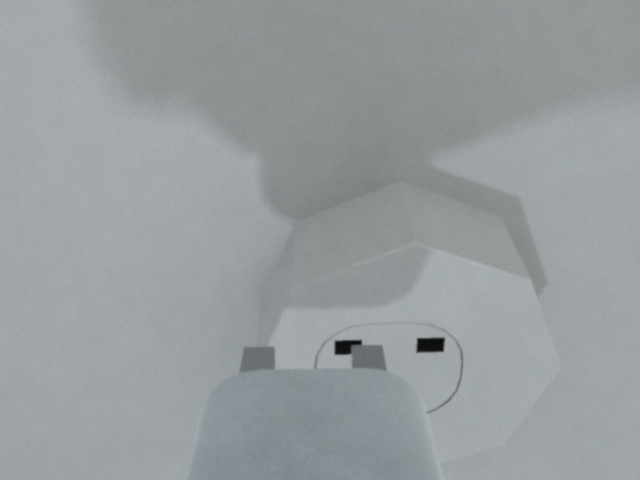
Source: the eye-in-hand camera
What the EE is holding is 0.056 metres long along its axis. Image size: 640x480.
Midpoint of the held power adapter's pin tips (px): x=314, y=391
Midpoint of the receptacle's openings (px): x=388, y=372
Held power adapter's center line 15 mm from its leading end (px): x=314, y=438
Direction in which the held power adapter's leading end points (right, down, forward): [0.00, -0.38, 0.93]
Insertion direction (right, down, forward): [-0.01, -0.52, 0.85]
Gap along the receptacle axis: 34.4 mm
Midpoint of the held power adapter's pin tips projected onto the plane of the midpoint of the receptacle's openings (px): x=312, y=294
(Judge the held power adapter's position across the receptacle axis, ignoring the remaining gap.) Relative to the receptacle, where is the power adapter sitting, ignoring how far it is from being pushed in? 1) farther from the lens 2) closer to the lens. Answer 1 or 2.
2
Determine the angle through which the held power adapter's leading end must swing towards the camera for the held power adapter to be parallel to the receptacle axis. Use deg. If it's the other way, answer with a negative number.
+9
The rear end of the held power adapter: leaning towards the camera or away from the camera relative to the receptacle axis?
Towards
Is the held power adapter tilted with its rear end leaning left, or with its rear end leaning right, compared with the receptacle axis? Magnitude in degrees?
1° right
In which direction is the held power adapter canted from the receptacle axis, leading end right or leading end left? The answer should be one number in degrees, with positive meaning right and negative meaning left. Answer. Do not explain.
-1
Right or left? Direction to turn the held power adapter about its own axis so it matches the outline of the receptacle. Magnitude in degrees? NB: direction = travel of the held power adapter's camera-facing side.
1° left
